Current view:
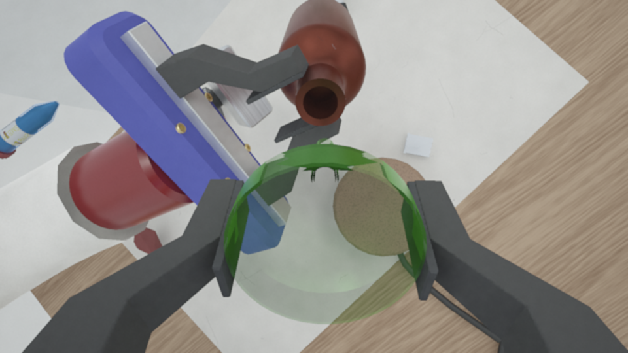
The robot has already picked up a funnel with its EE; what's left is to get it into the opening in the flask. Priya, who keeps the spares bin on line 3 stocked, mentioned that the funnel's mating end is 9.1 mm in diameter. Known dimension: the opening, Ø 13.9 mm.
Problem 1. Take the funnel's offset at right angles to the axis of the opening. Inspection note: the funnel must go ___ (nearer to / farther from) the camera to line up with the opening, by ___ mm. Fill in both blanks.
Nearer to, 12.2 mm
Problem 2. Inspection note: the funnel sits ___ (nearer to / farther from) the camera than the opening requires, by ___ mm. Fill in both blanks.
Farther from, 12.2 mm
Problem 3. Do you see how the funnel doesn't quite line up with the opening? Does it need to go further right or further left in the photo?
It needs to go further left.
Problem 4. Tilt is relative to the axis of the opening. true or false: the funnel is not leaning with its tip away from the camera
false
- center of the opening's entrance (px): (320, 103)
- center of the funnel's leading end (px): (325, 146)
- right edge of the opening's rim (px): (338, 102)
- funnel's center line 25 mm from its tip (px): (324, 176)
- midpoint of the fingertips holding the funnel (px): (324, 195)
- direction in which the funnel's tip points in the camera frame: [0.03, -0.46, 0.89]
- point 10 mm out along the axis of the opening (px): (320, 113)
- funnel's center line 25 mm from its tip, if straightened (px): (325, 185)
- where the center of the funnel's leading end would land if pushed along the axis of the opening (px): (324, 130)
